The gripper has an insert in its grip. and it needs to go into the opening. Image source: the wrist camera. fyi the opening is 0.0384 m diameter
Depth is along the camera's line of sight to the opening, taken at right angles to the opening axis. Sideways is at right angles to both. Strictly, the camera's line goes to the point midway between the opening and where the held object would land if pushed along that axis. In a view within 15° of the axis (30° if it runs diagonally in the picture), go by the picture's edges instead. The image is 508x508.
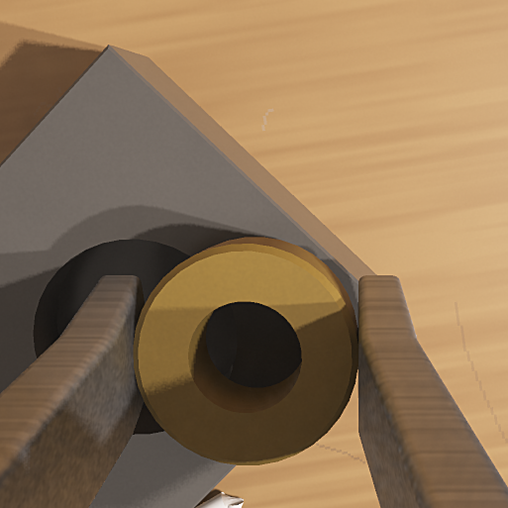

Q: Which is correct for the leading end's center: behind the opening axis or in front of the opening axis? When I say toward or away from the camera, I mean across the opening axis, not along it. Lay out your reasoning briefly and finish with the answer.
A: Leading end at x=256, y=338, opening at x=135, y=338
Gap along the axis ≈ 2.7 mm
Pushed straight in, it lands at x=257, y=334
Its miss has a component of 60.3 px toward the viewer
Scale that way ≈ 5.09 px/mm
Offset = 60.3 / 5.09 = 11.8 mm
Answer: In front

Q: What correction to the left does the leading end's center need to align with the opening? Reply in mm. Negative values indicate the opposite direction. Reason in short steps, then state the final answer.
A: Leading end at x=256, y=338, opening at x=135, y=338
Gap along the axis ≈ 2.7 mm
Pushed straight in, it lands at x=257, y=334
Its miss has a component of 104.7 px to the right
Scale that way ≈ 5.29 px/mm
Offset = 104.7 / 5.29 = 19.8 mm
Answer: 19.8

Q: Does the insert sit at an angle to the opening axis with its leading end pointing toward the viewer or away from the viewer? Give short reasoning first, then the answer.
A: Leading end at x=256, y=338
10 mm back along its center line: x=249, y=349
If it were straight, that would be at x=252, y=353
The difference has a component of 2.8 px toward the viewer
At about 5.53 px/mm, that's 2.8 / 5.53 = 0.5 mm
Its rear end leans asin(0.5 / 10) = 3° that way, so its leading end points away from the viewer
Answer: Away

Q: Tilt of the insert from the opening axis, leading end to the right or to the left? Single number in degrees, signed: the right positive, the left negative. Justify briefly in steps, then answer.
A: Leading end at x=256, y=338
10 mm back along its center line: x=249, y=349
If it were straight, that would be at x=252, y=353
The difference has a component of 4.2 px to the left
At about 5.7 px/mm, that's 4.2 / 5.7 = 0.7 mm
Its rear end leans asin(0.7 / 10) = 4° that way, so its leading end points to the right
Answer: 4

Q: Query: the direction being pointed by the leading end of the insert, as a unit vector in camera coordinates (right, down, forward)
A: [0.00, -0.09, 1.00]

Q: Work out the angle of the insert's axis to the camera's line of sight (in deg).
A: 13°

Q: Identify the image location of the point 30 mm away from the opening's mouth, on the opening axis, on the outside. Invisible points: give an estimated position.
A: x=92, y=392
